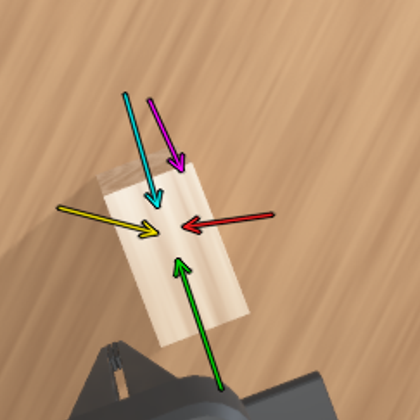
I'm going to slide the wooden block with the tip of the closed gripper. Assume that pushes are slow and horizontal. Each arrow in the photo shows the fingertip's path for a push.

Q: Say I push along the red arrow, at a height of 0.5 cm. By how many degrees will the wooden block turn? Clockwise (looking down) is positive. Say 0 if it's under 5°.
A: 0
